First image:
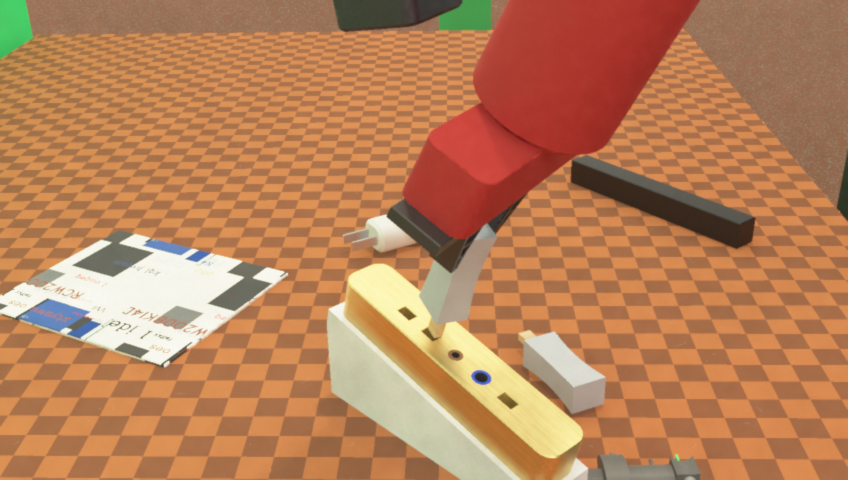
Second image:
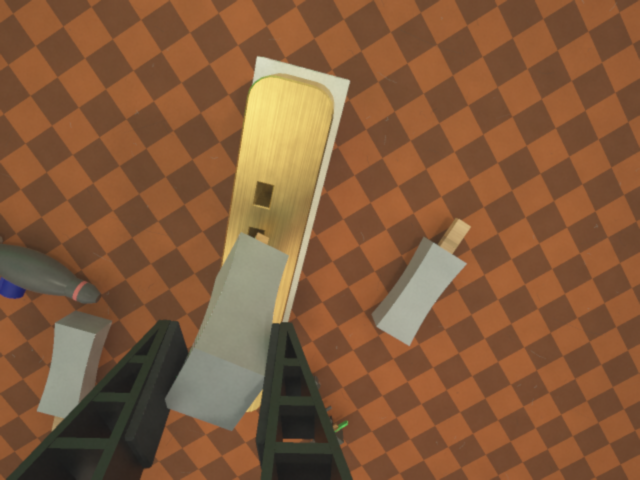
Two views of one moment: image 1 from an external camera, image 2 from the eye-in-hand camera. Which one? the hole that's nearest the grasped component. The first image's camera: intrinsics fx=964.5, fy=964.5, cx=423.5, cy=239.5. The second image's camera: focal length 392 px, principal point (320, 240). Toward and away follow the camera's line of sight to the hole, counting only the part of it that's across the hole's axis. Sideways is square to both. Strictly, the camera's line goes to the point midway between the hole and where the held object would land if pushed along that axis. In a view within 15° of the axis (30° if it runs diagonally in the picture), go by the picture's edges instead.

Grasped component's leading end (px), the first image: (434, 332)
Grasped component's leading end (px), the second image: (259, 242)
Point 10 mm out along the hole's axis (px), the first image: (434, 317)
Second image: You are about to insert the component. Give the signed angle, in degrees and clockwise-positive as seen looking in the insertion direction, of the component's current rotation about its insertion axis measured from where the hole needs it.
+16°
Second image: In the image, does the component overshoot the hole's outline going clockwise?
Yes.
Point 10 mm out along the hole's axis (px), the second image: (249, 252)
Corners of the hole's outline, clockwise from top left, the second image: (249, 227), (264, 230), (260, 251), (245, 247)
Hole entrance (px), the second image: (255, 239)
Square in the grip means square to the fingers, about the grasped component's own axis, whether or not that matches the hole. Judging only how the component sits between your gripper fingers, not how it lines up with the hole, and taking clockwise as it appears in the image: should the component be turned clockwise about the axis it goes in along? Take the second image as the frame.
No
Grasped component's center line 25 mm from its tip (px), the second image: (246, 284)
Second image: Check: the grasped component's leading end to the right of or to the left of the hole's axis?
Right
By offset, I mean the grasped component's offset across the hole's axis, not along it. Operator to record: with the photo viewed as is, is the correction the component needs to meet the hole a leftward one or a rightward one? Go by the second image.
Leftward
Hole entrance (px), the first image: (431, 333)
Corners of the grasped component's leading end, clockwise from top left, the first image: (427, 327), (435, 326), (442, 337), (434, 338)
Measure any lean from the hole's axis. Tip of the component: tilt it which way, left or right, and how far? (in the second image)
3° to the right
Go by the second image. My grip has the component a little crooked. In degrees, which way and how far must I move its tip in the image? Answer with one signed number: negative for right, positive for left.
-3°
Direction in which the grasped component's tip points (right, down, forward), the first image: [-0.23, 0.77, 0.60]
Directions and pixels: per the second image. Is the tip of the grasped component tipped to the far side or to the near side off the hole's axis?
Near side
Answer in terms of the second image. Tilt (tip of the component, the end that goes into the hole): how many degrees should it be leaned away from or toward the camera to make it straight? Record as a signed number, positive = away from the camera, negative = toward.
3°
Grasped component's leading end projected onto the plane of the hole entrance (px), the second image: (259, 241)
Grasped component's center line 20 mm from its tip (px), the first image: (445, 300)
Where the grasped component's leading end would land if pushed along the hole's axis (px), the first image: (434, 333)
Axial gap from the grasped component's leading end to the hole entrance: 0.4 mm
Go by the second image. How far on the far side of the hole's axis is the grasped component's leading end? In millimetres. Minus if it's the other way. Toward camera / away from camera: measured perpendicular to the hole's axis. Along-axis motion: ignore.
+0.2
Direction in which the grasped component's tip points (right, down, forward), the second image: [0.01, -0.48, 0.88]
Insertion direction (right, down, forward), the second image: [0.04, -0.42, 0.91]
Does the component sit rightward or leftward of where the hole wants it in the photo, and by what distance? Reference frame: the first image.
Rightward, 1.5 mm
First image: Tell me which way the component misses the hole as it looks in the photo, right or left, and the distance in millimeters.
Right, 1.5 millimeters
